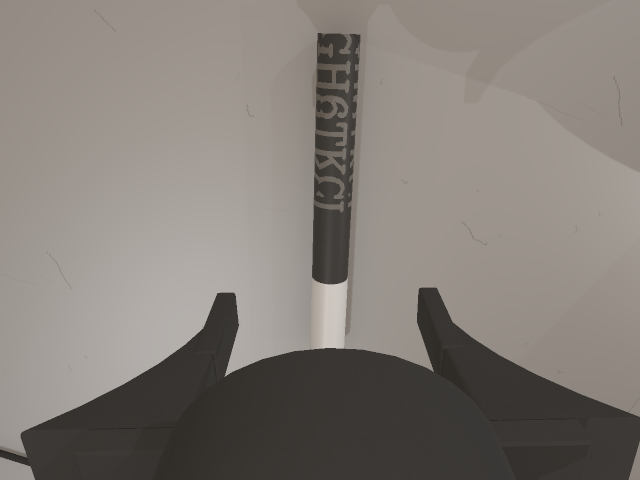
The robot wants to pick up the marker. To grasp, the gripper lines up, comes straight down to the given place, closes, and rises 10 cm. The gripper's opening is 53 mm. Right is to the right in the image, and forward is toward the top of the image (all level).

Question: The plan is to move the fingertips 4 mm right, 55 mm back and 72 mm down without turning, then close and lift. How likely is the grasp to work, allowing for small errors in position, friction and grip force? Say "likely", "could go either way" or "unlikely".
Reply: likely

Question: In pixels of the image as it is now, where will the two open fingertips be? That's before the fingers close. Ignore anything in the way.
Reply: (276, 332) and (388, 329)

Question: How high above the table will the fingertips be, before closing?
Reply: 7 mm
